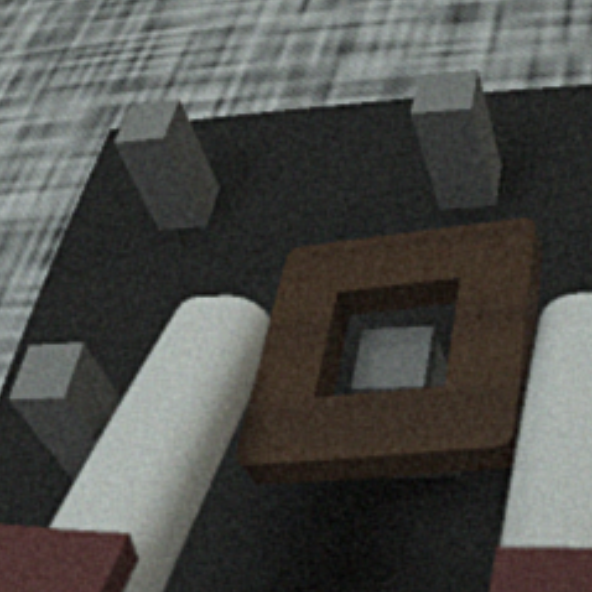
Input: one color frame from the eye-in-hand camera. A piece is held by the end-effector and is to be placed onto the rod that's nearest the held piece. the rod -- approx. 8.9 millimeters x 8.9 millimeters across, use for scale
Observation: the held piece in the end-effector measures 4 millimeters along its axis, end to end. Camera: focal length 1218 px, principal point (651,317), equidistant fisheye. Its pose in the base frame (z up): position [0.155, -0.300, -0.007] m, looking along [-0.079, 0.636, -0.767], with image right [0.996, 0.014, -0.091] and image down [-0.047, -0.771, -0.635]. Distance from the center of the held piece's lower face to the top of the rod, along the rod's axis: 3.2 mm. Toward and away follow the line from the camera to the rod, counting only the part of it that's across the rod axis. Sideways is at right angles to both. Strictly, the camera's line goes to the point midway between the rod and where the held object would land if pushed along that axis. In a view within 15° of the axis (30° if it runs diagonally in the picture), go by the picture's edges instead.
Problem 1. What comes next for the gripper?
Swing the piece's back end 5° right and 2° toward the camera, pivoting on its bottom. Shift the piece 3.7 mm away from the camera. Then slide it straight on.
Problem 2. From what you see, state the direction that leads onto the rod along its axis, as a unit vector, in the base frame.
[0.00, 0.00, -1.00]
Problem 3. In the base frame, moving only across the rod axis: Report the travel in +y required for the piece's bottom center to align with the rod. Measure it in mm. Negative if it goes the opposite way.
3.0
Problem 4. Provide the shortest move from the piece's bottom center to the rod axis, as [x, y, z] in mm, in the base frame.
[-2.3, 3.0, 0.0]
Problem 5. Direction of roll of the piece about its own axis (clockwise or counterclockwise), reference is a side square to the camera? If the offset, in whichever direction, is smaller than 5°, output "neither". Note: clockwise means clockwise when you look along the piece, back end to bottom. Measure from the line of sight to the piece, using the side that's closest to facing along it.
clockwise
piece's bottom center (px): (400,360)
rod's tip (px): (392,357)
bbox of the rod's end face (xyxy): [351, 326, 433, 388]
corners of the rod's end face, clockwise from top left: (363,329), (433,326), (423,386), (351,388)
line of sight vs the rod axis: 41°
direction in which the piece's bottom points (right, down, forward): [0.18, 0.63, 0.76]
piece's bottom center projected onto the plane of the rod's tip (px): (407,376)
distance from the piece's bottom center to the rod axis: 3.8 mm
